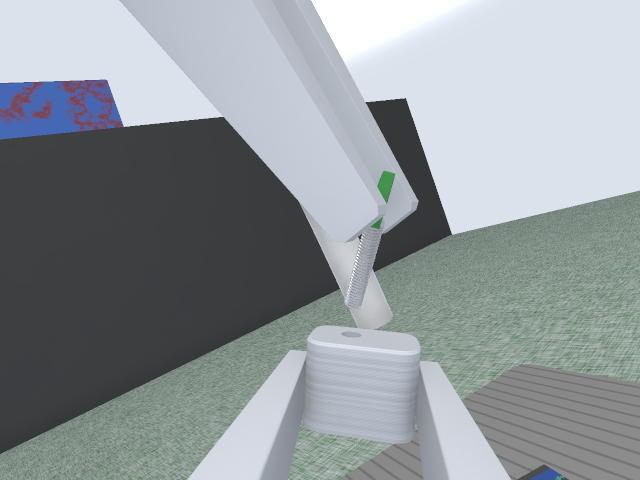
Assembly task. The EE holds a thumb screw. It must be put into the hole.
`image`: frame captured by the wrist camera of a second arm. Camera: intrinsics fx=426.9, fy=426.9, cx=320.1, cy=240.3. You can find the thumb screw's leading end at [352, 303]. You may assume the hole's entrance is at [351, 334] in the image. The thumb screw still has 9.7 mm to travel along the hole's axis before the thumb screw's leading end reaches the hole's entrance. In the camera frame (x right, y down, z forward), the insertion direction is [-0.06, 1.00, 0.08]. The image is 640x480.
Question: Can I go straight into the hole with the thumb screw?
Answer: No. Tilt the thumb screw's tail end 10° left and 24° away from the camera, pivoting on its leading end. Shift the thumb screw 2.6 mm towards the camera. Then guide it straight in.
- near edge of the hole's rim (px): [351, 337]
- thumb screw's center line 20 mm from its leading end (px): [366, 253]
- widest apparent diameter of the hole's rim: 20 px
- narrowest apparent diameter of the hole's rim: 6 px
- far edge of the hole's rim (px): [351, 331]
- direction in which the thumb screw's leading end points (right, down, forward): [-0.18, 0.86, 0.48]
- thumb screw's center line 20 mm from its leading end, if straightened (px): [356, 243]
